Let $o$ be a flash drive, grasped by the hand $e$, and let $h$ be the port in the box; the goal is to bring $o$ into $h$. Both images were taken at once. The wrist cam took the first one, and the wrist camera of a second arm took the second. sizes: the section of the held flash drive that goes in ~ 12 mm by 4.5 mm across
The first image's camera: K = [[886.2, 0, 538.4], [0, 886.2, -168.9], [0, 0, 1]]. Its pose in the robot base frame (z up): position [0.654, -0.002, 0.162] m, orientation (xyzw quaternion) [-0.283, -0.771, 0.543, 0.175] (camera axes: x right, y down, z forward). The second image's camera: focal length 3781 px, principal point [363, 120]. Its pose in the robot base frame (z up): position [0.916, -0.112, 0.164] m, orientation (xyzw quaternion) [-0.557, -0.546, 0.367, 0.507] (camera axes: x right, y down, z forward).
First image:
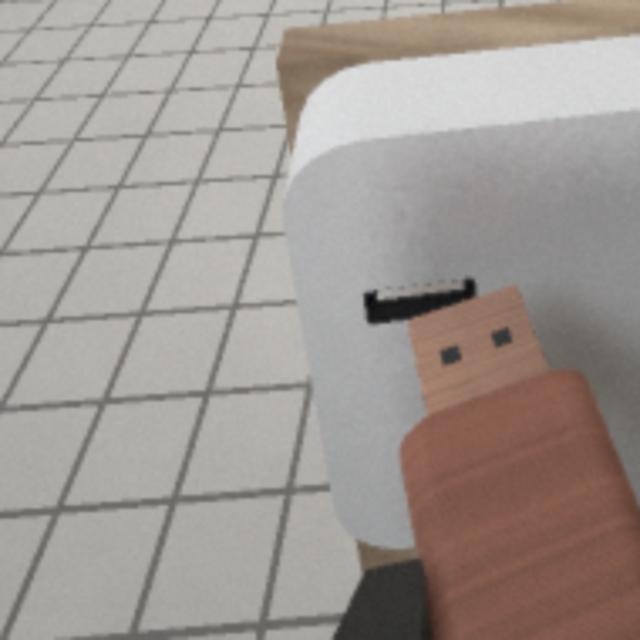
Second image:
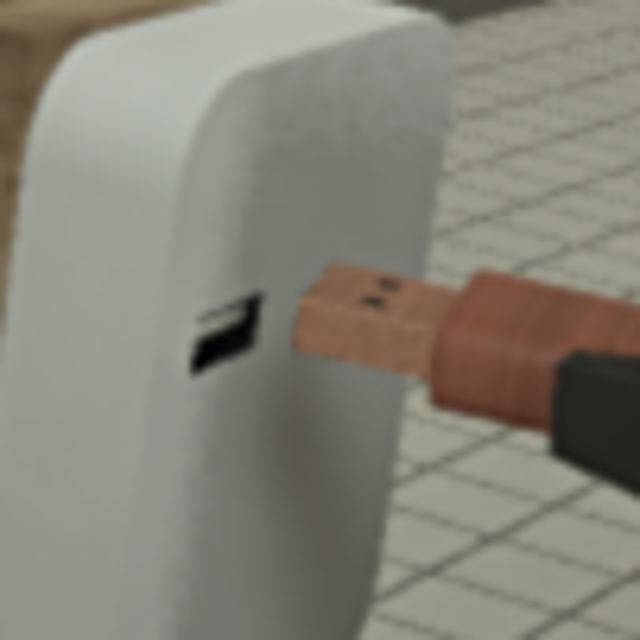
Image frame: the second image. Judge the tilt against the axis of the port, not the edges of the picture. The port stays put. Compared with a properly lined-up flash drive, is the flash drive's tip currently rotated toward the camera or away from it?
The tip is rotated 11° toward the camera.

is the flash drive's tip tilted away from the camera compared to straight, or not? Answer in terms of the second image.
no

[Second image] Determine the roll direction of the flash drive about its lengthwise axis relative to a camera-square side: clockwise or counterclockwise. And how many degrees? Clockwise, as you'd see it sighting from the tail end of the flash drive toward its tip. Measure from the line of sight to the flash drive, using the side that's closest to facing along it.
counterclockwise, 18°

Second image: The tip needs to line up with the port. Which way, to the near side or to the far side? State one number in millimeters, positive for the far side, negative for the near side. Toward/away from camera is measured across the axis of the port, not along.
-3.8

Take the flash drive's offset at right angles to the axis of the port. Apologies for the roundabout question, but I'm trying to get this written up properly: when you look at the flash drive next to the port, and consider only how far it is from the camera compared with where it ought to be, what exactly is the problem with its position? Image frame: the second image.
It's too far from the camera

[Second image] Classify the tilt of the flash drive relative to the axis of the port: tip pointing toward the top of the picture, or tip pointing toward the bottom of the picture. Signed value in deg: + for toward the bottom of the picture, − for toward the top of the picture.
2
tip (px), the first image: [464, 315]
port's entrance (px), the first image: [421, 301]
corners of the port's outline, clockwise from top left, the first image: [362, 291], [475, 277], [478, 311], [367, 325]
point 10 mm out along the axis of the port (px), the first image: [420, 383]
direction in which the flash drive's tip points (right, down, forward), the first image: [-0.32, -0.34, 0.88]
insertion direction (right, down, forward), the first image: [-0.12, -0.34, 0.93]
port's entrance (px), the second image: [226, 333]
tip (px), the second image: [311, 303]
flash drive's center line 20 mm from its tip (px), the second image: [546, 357]
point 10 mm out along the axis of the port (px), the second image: [336, 363]
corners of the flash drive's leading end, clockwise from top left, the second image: [332, 259], [324, 309], [290, 349], [298, 297]
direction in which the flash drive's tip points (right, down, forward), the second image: [-0.96, -0.21, 0.17]
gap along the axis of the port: 5.1 mm
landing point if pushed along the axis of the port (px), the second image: [256, 289]
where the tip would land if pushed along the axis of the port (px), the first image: [462, 276]
